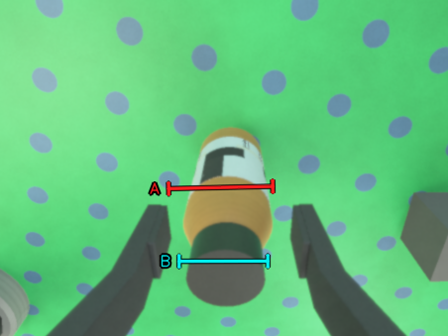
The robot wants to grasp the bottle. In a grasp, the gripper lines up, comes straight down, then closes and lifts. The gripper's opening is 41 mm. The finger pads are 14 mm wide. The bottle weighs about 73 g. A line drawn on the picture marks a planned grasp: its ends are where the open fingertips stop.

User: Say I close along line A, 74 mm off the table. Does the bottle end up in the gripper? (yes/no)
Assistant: no
